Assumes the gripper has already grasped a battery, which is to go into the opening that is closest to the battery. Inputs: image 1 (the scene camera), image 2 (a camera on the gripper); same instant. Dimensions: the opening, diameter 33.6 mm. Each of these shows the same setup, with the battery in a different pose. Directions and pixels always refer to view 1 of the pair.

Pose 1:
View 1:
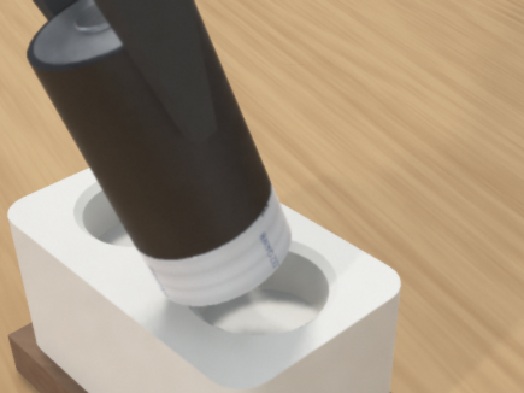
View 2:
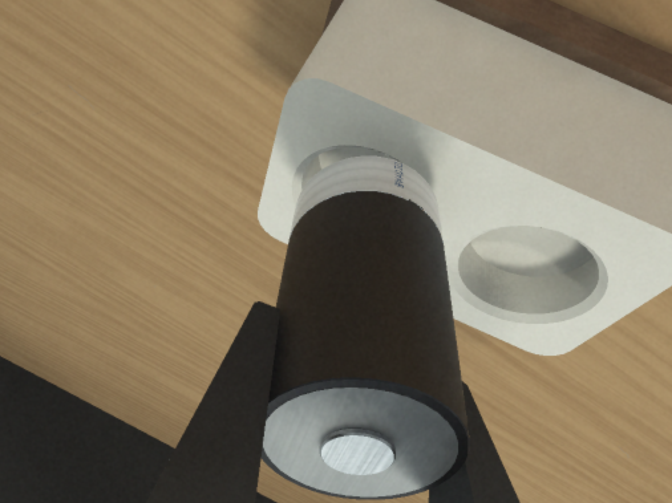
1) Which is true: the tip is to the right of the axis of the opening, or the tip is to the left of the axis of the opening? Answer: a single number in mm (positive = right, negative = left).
-8
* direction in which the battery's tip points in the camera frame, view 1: [0.33, 0.70, 0.63]

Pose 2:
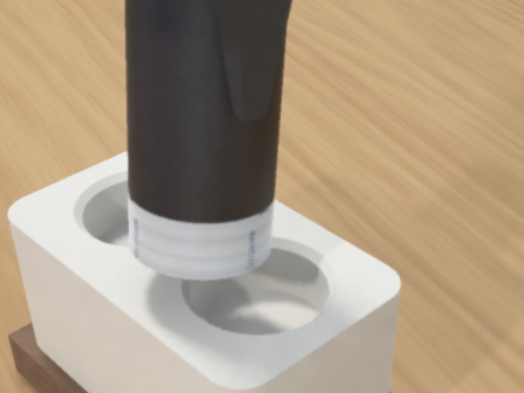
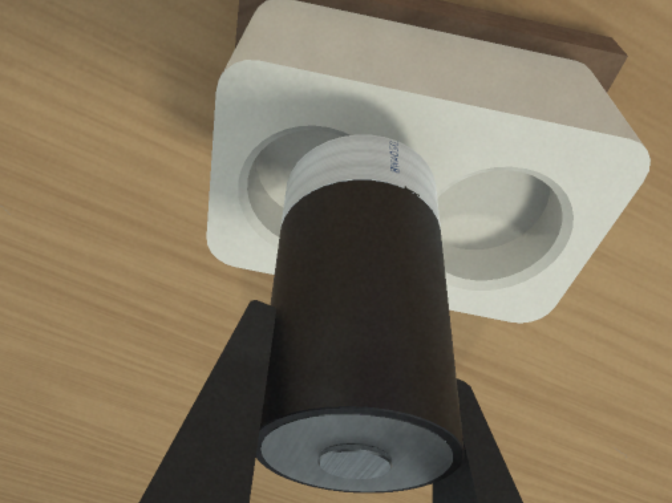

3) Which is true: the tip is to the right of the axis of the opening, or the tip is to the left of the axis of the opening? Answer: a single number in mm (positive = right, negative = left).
-14
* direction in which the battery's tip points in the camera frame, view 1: [-0.06, 0.85, 0.52]

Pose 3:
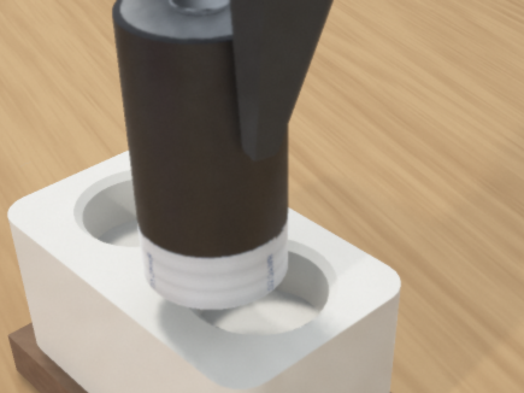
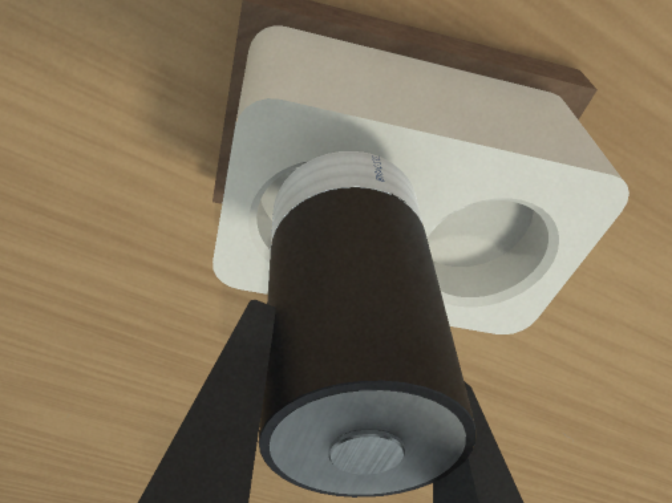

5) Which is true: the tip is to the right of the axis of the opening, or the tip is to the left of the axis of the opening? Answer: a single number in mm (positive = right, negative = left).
-10
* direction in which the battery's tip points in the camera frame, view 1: [0.01, 0.77, 0.63]
